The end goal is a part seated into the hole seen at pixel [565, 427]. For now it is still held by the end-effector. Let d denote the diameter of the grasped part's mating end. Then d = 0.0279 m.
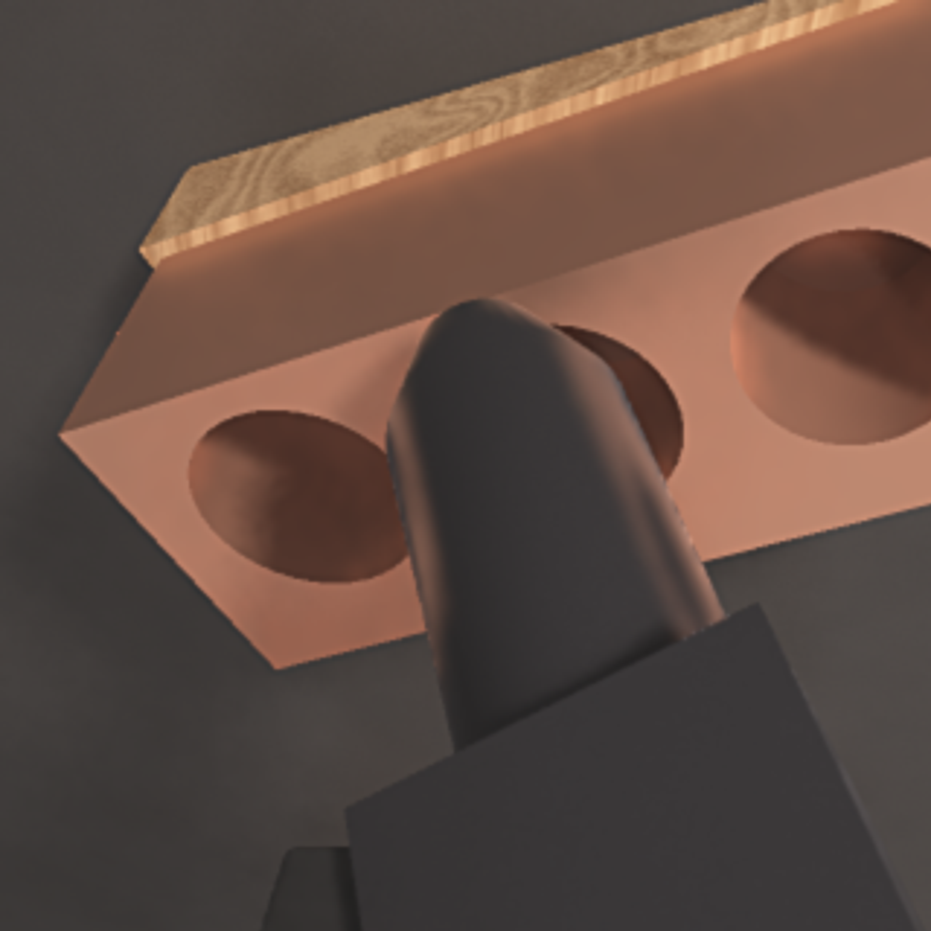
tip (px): (485, 361)
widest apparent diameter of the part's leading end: 139 px
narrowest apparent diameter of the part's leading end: 120 px
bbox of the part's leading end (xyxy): [415, 298, 553, 419]
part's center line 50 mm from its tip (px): (578, 636)
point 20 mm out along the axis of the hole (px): (548, 525)
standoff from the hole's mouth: 10 mm
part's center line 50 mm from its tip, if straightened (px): (408, 662)
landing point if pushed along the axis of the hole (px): (497, 314)
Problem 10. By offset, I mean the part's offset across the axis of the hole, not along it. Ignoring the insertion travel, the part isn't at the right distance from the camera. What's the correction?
Move it farther from the camera.
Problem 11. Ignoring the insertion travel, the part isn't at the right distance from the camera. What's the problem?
It's too close to the camera.
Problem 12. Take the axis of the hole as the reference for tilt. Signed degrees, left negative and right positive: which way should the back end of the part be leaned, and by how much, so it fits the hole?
-18°
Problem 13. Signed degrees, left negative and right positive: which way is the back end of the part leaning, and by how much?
+18°
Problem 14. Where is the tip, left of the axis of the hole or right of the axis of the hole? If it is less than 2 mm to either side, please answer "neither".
left
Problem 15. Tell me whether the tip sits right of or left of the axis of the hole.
left
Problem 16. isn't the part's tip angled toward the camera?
no
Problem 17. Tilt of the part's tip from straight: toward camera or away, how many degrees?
Away, 7°
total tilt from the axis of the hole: 19 degrees
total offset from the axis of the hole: 19 mm
